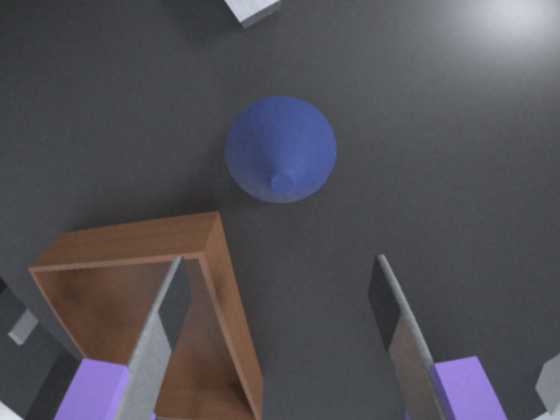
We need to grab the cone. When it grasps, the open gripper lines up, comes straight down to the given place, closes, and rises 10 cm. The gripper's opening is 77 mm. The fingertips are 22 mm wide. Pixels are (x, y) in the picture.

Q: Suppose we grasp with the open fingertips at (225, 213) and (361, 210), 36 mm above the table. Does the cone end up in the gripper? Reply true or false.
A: false
